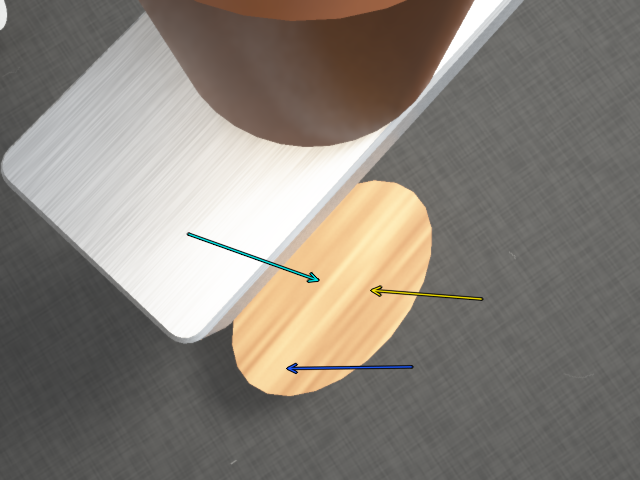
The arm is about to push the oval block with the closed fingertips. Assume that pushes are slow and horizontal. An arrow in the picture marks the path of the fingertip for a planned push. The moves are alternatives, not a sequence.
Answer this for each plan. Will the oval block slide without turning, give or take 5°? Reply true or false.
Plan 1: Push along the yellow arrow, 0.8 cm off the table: true
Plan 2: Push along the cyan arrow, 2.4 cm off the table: true
